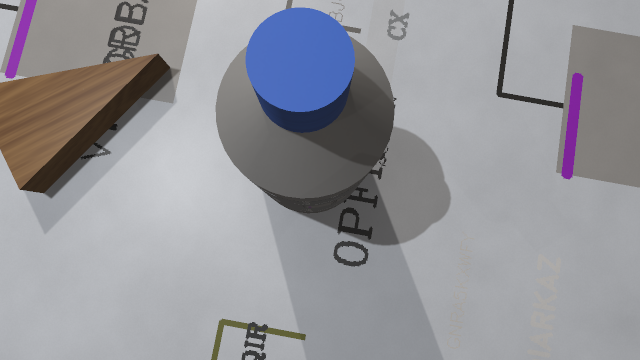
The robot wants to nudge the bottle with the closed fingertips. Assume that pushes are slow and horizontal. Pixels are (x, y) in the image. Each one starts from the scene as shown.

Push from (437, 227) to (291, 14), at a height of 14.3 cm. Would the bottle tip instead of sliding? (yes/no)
yes

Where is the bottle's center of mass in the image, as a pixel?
(307, 136)

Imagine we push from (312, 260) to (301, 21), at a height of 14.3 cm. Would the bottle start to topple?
Yes.
